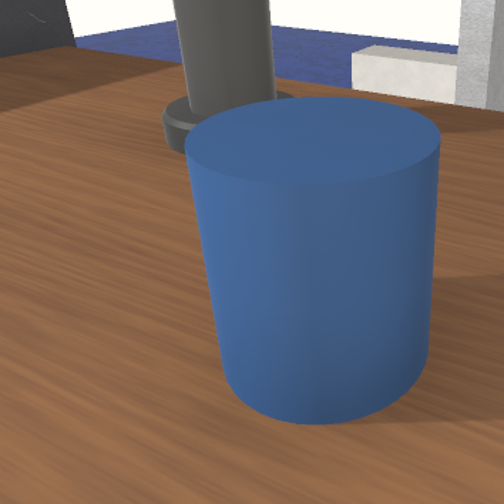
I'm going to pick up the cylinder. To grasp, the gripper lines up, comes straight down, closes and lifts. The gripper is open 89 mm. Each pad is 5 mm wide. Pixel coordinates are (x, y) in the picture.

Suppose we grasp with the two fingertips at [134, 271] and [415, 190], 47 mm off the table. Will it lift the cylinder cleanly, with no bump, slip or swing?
Yes
